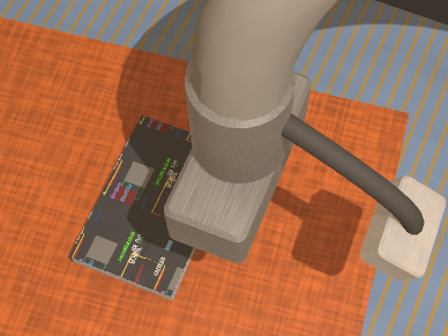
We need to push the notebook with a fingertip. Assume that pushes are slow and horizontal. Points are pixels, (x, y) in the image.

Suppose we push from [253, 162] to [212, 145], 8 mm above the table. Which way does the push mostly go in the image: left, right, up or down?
left

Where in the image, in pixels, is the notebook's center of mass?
[156, 203]

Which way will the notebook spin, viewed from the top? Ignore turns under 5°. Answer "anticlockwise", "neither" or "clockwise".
anticlockwise
